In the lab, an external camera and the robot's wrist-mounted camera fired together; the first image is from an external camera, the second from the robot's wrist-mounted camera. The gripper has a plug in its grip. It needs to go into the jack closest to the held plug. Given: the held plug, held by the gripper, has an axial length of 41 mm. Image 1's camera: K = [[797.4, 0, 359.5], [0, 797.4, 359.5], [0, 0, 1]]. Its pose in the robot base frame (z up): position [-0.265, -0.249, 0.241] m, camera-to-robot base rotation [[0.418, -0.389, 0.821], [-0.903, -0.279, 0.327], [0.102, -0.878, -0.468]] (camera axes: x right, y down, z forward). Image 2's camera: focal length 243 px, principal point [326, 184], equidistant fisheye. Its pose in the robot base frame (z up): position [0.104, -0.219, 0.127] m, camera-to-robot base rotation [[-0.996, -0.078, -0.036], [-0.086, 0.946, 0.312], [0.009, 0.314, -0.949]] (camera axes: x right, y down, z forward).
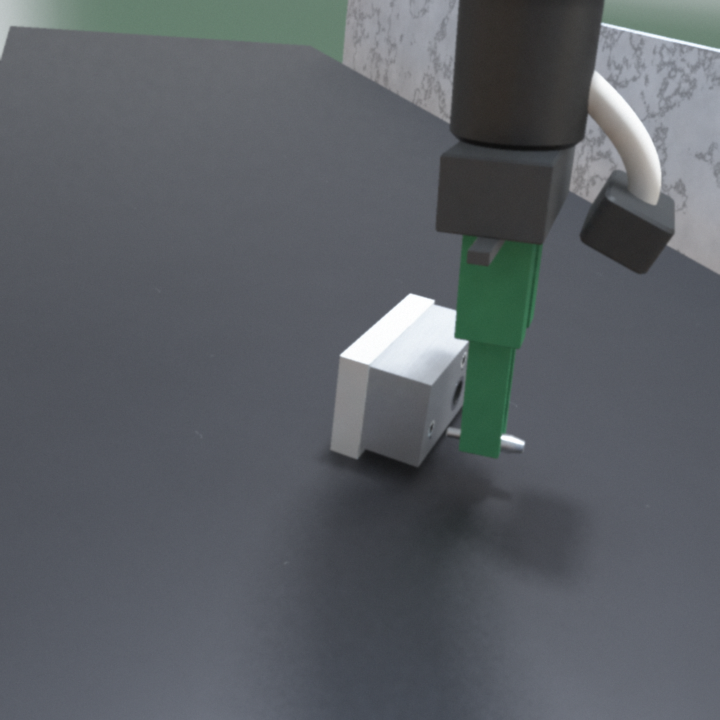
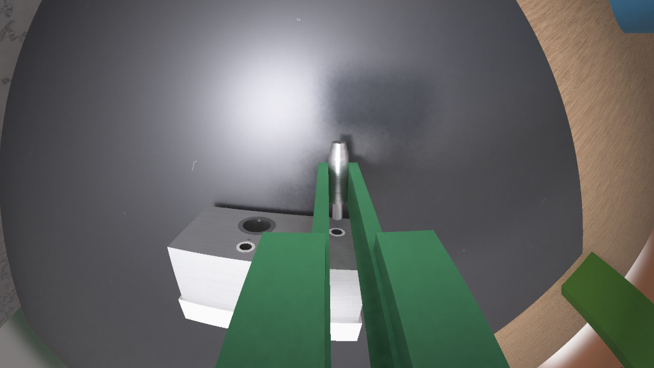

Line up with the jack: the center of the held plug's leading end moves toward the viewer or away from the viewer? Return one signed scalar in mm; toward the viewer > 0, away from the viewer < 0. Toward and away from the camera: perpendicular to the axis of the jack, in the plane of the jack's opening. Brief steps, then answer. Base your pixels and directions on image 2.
Image 2: tip at [337, 218], jack at [336, 232]
Image 1: tip at [446, 431], jack at [431, 428]
Let g be the gap along the axis, d the offset away from image 2's camera, and s the offset to the right in image 2
s ≈ -0.6 mm
In image 2 it looks 7.3 mm out along the axis: 0.87 g + 0.49 d = 7.3
In image 1 it looks -0.8 mm across the axis (down is positive): 0.89 d + 0.46 s = -0.8
Solving: g = 8.7 mm, d = -0.6 mm
Final answer: -0.6
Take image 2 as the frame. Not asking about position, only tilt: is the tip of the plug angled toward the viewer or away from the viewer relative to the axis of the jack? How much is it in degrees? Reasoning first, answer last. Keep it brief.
If it were straight, the plug would be seen about 64° from end-on
It's seen about 59° from end-on
Its tail end leans 64 - 59 = 5° toward the viewer, so its tip points away from the viewer
Final answer: Away, 5 degrees
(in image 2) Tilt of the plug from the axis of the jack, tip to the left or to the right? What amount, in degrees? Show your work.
Tip at [337, 218]
30 mm back along its center line: [338, 164]
If it were straight, that would be at [343, 163]
The difference has a component of 4.7 px to the left
At about 2.05 px/mm, that's 4.7 / 2.05 = 2.3 mm
Its tail end leans asin(2.3 / 30) = 4° that way, so its tip points to the right
Final answer: Right, 4 degrees
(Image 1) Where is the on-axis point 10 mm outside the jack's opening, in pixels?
[448, 433]
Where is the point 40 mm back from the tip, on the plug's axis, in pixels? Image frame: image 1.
[521, 446]
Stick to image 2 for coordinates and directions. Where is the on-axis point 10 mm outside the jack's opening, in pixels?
[338, 215]
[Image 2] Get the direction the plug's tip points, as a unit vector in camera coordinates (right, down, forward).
[0.00, 0.92, 0.39]
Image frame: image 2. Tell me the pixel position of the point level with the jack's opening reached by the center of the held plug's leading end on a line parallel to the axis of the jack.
[335, 232]
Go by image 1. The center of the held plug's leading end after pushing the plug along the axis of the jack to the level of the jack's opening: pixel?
[431, 426]
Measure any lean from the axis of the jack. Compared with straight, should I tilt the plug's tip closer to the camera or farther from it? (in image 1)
Farther from the camera.
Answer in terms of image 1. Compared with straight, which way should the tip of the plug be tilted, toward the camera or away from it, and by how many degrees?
Away from the camera, 2°
